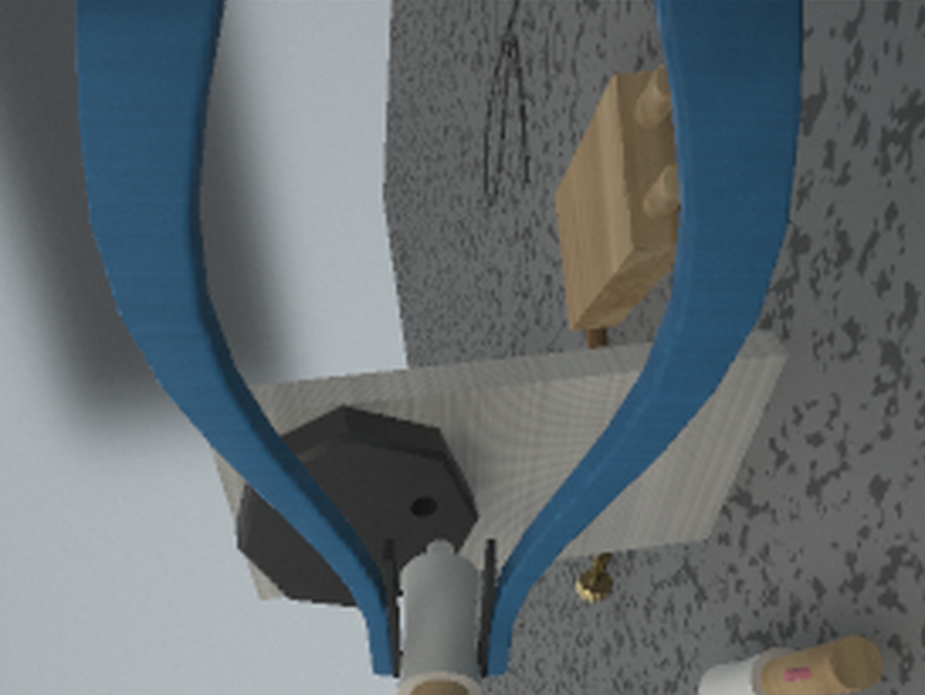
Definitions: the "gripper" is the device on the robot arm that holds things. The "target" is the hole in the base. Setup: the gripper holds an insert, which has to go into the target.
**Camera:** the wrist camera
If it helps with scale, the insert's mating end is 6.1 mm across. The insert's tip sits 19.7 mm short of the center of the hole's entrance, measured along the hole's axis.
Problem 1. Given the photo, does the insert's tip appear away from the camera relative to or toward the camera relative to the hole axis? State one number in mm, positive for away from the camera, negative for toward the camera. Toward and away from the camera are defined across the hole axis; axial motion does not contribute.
-5.9

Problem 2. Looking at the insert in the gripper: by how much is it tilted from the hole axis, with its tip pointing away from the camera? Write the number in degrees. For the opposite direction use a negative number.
1.7

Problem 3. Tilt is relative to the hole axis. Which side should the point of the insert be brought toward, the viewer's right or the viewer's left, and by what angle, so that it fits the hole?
The viewer's left, 10.2°

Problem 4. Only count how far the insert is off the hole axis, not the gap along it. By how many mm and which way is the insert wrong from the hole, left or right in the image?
1.3 mm right

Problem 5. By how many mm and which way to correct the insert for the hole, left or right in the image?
1.3 mm left
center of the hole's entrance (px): (424, 507)
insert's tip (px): (440, 549)
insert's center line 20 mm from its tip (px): (440, 622)
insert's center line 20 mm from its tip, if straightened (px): (457, 620)
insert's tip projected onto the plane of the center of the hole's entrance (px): (425, 487)
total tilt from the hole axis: 10.3 degrees
